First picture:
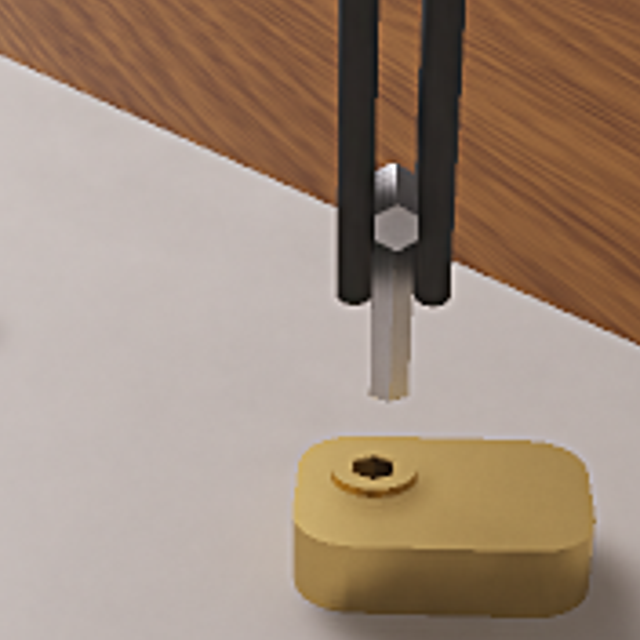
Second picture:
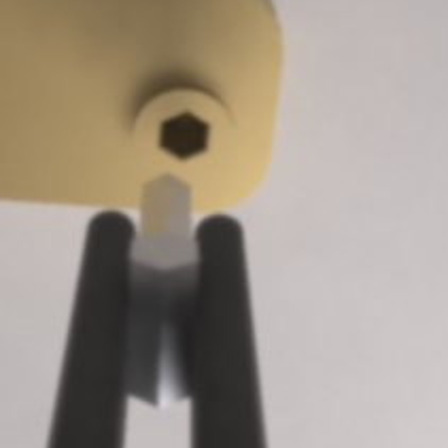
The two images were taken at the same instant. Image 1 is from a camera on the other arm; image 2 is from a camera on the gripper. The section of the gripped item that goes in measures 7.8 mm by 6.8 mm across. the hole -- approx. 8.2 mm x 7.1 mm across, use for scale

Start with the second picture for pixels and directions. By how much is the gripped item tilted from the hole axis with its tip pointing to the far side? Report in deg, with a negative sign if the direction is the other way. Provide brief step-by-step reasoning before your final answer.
Tip at [166, 195]
30 mm back along its center line: [162, 317]
If it were straight, that would be at [163, 328]
The difference has a component of 10.9 px to the near side
At about 7.1 px/mm, that's 10.9 / 7.1 = 1.5 mm
Its rear end leans asin(1.5 / 30) = 3° that way, so its tip points to the far side
Answer: 3

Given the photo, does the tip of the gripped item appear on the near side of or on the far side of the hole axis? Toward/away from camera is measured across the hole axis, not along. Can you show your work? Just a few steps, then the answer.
The second picture: tip at [166, 195], hole at [183, 136]
The first picture: tip at [388, 392], hole at [374, 467]
Let g be the gap along the axis, d the offset away from the second picture's camera, and s the offset to the right in the second picture
s ≈ -2.5 mm
In the second picture it looks 8.3 mm out along the axis: 0.45 g + 0.89 d + 0.02 s = 8.3
In the first picture it looks 13.2 mm out along the axis: 0.87 g + 0.5 d - 0.02 s = 13.2
Solving: g = 13.7 mm, d = 2.5 mm
Answer: Far side
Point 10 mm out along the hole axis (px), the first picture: [375, 417]
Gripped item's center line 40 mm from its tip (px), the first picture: [395, 177]
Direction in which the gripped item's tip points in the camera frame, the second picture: [0.01, -0.40, 0.92]
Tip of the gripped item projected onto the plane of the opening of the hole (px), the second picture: [167, 150]
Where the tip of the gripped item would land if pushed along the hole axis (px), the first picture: [387, 460]
